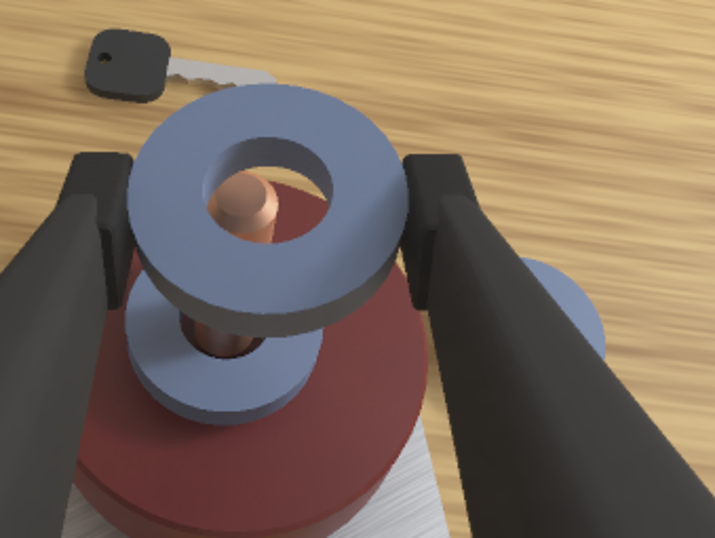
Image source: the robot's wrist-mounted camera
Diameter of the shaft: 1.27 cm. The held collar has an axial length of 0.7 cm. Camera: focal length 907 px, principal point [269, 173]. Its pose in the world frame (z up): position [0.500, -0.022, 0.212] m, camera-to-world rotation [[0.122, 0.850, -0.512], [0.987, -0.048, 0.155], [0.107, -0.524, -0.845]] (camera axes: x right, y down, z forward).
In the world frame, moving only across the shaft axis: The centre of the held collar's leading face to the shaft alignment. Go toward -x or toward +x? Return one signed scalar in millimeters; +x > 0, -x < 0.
-10
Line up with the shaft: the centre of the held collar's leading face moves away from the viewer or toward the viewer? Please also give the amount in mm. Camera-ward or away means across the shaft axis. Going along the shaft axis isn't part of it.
Away, 10 mm
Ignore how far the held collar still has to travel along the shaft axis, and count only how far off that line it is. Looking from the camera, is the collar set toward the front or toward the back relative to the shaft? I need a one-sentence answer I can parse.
It is set toward the front.
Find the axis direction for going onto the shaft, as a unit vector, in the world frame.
[0.07, 0.00, -1.00]
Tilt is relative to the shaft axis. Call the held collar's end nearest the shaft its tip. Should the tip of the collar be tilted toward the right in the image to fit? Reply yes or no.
no
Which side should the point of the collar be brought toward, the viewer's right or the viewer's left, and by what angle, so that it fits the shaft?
The viewer's left, 5.3°
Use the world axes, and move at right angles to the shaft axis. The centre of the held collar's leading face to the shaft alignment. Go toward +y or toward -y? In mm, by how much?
-y, 2 mm
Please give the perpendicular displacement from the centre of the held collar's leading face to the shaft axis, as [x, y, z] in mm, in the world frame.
[-10.5, -2.2, -0.8]
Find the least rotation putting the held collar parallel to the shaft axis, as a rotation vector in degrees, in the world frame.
[-5, 1, 0]
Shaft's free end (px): [240, 194]
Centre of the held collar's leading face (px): [267, 216]
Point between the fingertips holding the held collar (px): [267, 193]
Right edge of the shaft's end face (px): [266, 198]
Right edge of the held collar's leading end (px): [402, 229]
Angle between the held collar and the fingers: 67.4°
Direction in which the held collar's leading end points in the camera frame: [0.00, 0.59, 0.81]
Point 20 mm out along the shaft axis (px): [250, 116]
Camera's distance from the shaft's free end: 14.9 cm
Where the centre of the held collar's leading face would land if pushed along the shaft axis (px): [262, 248]
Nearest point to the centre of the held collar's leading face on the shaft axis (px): [245, 161]
